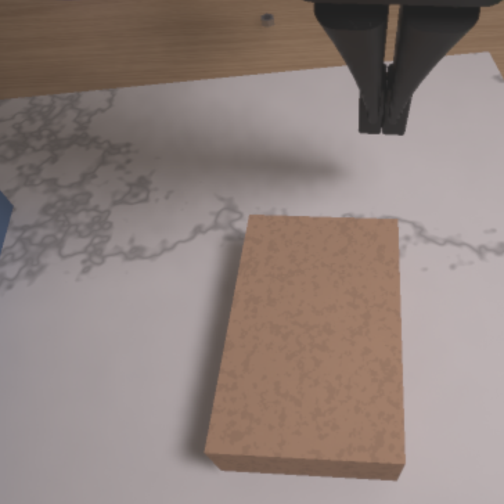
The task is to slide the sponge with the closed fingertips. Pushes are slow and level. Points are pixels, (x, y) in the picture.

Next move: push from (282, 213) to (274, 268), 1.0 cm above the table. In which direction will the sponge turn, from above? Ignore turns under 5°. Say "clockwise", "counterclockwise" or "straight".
counterclockwise

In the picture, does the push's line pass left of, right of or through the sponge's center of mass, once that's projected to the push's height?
Left of it

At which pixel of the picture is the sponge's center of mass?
(316, 335)

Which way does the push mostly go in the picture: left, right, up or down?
down
